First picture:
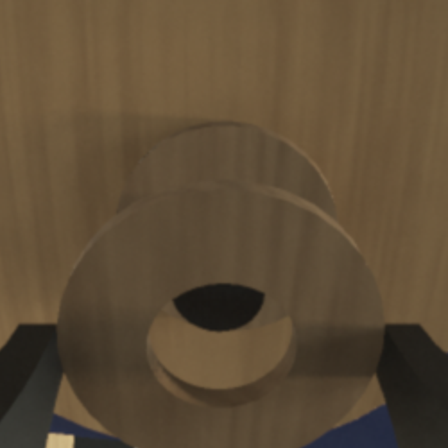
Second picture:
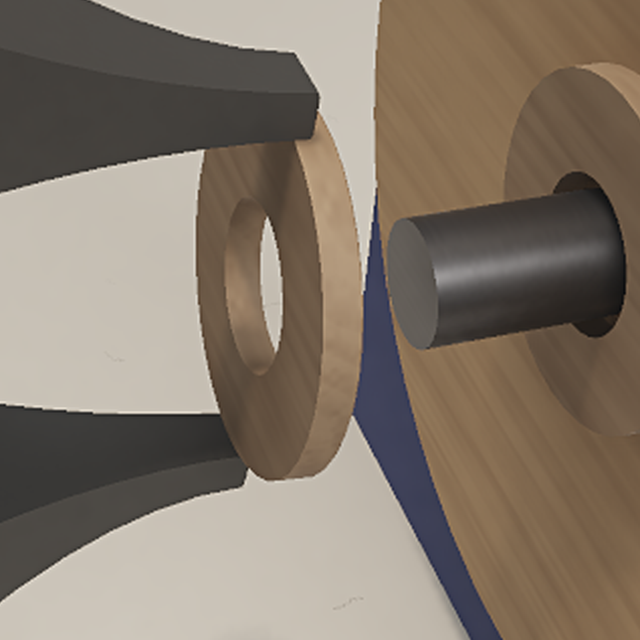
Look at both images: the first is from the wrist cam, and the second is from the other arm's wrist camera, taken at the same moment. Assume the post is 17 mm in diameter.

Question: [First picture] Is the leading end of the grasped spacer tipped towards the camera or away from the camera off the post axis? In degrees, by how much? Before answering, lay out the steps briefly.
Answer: Leading end at (220, 332)
10 mm back along its center line: (223, 370)
If it were straight, that would be at (215, 371)
The difference has a component of 1.5 px towards the camera
At about 5.69 px/mm, that's 1.5 / 5.69 = 0.3 mm
Its tail end leans asin(0.3 / 10) = 2° that way, so its leading end points away from the camera
=> Away, 2°
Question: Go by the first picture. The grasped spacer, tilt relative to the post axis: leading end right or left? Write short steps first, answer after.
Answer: Leading end at (220, 332)
10 mm back along its center line: (223, 370)
If it were straight, that would be at (215, 371)
The difference has a component of 7.4 px right
At about 7.17 px/mm, that's 7.4 / 7.17 = 1.0 mm
Its tail end leans asin(1.0 / 10) = 6° that way, so its leading end points left
=> Left
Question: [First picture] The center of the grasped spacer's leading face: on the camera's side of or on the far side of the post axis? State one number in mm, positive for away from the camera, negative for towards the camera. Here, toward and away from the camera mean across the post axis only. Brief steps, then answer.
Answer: The first picture: leading end at (220, 332), post at (217, 292)
The second picture: leading end at (289, 283), post at (411, 284)
Let g be the gap along the axis, d the offset away from the first picture's camera, and s the offset to the right in the first picture
s ≈ 1.5 mm
In the first picture it looks 6.0 mm out along the axis: 0.5 g + 0.87 d - 0.01 s = 6.0
In the second picture it looks 15.0 mm out along the axis: 0.93 g - 0.24 d - 0.26 s = 15.0
Solving: g = 16.0 mm, d = -2.3 mm
=> -2.3
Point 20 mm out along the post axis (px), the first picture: (207, 357)
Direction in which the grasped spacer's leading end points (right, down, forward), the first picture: [0.00, -0.52, 0.85]
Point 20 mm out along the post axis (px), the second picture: (262, 309)
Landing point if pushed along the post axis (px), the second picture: (406, 264)
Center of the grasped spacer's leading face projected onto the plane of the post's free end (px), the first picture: (227, 282)
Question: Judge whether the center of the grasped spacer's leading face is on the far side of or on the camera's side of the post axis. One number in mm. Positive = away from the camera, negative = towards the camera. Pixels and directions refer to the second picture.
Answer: +0.5
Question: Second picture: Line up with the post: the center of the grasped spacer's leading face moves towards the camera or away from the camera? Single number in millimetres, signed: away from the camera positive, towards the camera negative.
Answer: -0.5
